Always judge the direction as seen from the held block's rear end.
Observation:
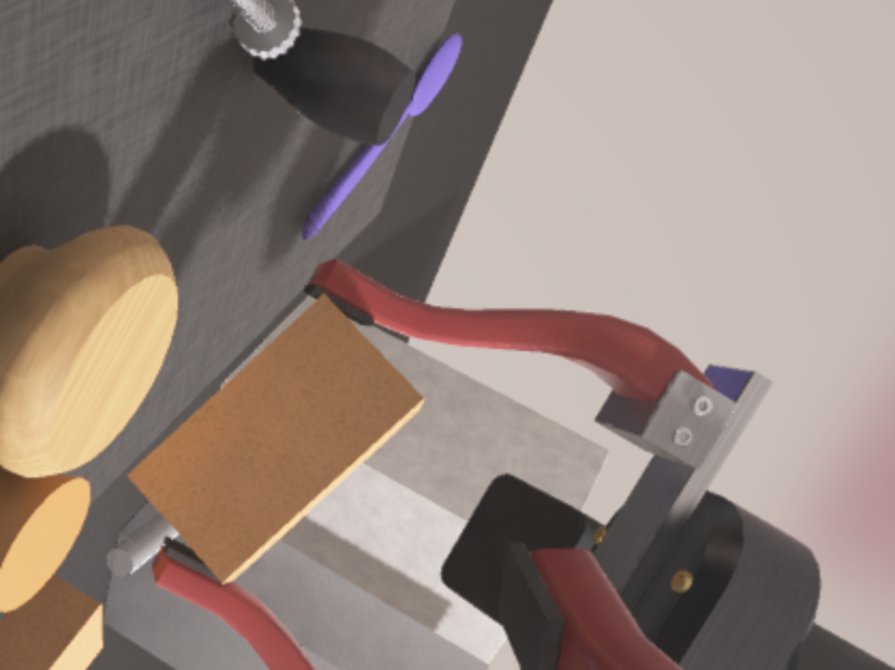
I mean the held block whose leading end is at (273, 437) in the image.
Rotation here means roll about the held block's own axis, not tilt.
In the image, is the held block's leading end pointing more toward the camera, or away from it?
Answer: Toward

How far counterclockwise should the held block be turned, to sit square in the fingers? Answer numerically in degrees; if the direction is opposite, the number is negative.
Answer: -17
